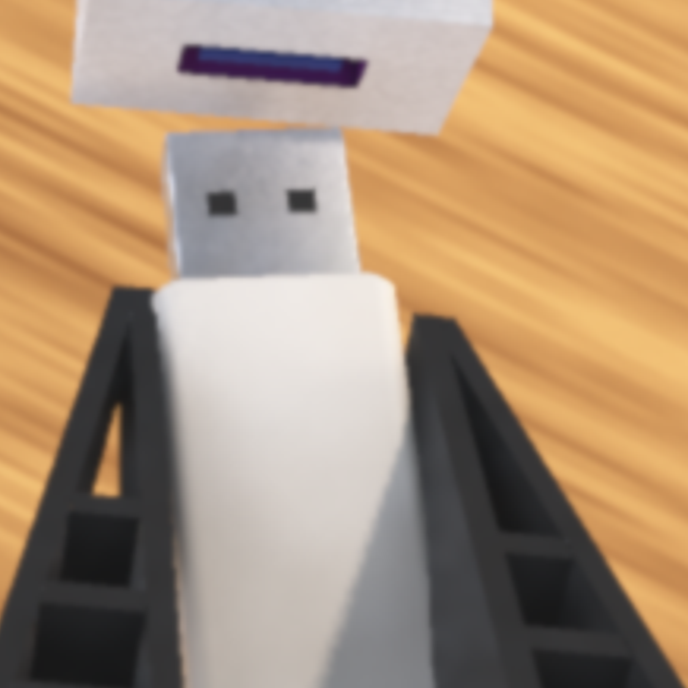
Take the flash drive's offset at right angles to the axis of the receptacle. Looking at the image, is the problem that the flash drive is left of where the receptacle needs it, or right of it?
It's left of it.
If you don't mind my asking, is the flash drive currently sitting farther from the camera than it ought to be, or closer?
farther
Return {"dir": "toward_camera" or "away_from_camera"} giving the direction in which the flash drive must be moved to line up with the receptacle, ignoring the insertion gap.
{"dir": "toward_camera"}
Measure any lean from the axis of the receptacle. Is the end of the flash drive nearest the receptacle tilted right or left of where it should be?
left
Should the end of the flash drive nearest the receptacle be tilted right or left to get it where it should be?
right
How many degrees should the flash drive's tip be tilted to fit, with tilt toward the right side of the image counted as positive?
8°
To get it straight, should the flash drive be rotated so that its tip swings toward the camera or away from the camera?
Toward the camera
